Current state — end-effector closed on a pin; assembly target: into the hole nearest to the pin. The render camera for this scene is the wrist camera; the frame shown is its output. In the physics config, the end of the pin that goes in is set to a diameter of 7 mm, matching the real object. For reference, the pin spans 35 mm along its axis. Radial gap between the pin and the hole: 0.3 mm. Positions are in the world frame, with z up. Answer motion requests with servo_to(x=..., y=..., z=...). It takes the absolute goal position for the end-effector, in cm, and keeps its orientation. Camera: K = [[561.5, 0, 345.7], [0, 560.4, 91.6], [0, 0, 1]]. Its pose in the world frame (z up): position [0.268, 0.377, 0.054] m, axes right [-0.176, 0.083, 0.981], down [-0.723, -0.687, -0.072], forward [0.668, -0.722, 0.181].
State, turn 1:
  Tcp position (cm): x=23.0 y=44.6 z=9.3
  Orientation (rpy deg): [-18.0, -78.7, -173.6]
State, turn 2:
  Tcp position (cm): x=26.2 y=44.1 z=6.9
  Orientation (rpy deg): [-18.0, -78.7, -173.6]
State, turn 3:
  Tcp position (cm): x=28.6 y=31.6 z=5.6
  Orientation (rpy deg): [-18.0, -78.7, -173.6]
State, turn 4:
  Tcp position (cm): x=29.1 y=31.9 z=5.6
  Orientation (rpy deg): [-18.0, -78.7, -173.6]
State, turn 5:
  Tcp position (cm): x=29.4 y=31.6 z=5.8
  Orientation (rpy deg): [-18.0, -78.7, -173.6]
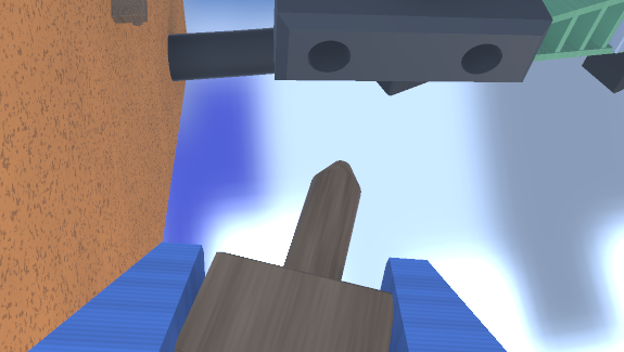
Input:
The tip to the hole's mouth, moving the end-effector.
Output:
servo_to(x=32.0, y=31.3, z=6.0)
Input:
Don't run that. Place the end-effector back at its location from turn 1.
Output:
servo_to(x=23.0, y=44.6, z=9.3)
